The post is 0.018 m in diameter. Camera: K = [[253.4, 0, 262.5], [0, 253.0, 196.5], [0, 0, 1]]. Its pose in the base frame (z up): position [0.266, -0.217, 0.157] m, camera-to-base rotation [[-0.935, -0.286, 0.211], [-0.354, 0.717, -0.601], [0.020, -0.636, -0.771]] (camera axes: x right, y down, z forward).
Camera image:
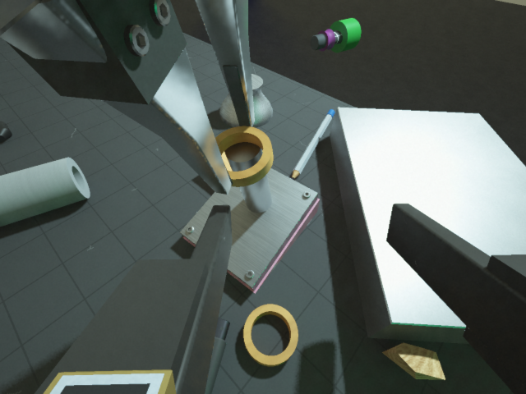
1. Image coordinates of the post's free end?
[242, 147]
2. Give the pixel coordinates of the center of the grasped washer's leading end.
[242, 160]
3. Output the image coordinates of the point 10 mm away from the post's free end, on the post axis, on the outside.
[238, 132]
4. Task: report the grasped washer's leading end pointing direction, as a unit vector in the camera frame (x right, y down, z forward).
[0.13, 0.47, 0.88]
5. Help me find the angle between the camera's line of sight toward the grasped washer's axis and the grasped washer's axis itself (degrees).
38.2°
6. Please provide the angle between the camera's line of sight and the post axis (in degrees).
41.0°
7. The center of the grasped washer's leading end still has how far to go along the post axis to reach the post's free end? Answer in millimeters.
1 mm
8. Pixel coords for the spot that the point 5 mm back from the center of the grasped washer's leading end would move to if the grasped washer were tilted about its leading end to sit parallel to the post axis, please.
[239, 153]
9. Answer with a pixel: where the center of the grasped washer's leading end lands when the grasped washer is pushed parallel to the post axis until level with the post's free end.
[242, 161]
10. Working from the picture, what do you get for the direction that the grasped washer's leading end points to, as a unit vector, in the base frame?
[-0.07, -0.24, -0.97]
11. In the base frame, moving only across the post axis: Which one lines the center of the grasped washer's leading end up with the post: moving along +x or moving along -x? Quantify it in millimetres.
+x, 3 mm
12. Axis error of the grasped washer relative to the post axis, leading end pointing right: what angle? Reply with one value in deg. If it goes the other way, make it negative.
0.1
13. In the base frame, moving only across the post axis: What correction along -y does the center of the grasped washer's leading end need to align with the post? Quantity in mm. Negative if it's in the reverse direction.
8
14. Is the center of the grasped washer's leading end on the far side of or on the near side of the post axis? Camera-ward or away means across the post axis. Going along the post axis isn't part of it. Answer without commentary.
near side
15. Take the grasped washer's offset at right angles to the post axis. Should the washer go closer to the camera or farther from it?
Farther
